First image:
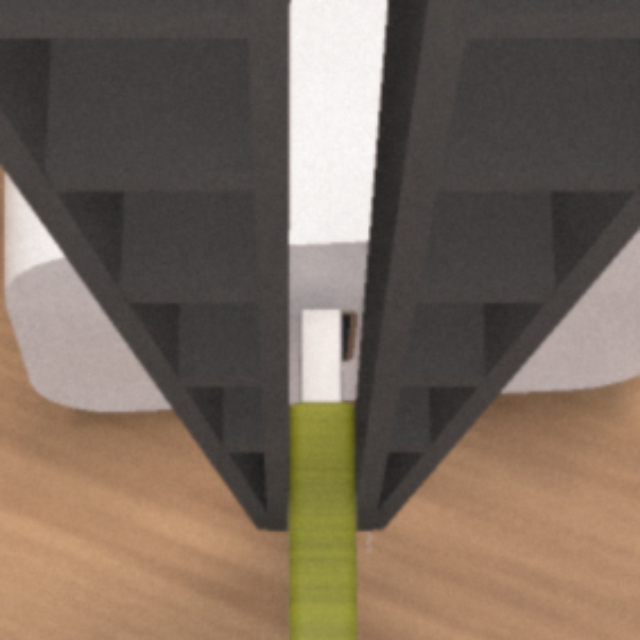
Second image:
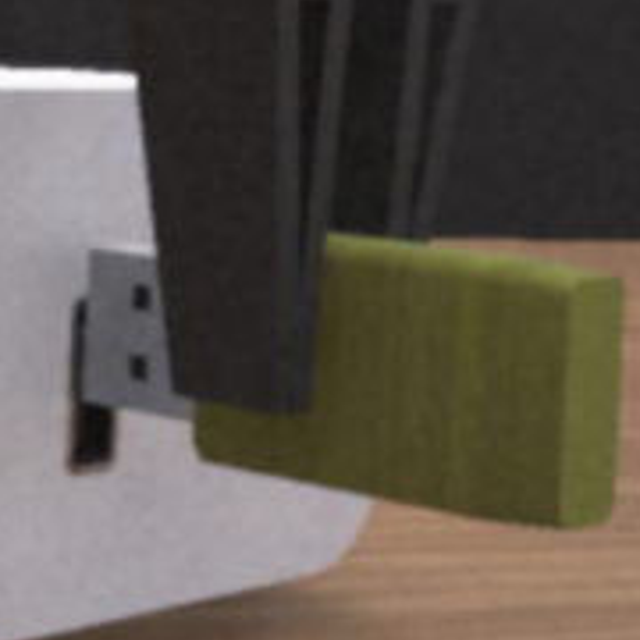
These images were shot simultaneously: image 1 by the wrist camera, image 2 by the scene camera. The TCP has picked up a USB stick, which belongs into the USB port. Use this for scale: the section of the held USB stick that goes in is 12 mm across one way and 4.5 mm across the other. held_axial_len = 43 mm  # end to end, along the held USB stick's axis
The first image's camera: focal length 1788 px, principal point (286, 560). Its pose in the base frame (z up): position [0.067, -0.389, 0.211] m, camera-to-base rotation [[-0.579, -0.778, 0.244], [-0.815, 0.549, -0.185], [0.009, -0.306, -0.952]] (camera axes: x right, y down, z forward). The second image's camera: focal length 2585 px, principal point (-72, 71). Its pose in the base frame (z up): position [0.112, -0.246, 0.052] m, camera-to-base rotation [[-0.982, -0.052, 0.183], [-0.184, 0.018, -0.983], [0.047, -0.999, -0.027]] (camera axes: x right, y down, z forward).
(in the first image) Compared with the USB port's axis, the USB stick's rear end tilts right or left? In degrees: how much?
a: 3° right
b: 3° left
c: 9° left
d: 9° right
b
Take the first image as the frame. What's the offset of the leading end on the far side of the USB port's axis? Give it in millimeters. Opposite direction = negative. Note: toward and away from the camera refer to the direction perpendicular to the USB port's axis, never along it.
-5.3
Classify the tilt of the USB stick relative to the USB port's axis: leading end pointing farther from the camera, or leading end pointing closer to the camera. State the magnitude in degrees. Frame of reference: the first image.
0°
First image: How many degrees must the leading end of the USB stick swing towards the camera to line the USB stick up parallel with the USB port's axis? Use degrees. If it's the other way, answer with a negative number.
0
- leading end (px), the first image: (319, 330)
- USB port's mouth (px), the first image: (327, 337)
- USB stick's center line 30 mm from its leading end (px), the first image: (321, 586)
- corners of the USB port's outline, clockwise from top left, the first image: (307, 315), (351, 313), (346, 359), (305, 361)
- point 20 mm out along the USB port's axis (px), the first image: (339, 500)
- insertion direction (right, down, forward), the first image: [-0.06, -0.95, 0.31]
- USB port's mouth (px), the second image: (94, 385)
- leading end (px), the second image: (103, 321)
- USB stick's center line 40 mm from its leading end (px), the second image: (554, 396)
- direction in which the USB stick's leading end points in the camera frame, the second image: [-0.69, -0.05, 0.72]
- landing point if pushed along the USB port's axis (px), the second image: (88, 319)
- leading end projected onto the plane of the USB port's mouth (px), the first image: (319, 318)
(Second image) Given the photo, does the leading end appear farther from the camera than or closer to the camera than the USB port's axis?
closer
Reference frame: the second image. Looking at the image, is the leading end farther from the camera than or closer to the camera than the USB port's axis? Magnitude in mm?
closer, 2.0 mm
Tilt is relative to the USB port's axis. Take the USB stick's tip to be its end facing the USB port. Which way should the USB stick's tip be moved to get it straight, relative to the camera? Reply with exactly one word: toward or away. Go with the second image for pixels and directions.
toward
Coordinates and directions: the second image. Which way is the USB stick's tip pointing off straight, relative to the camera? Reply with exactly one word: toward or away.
away
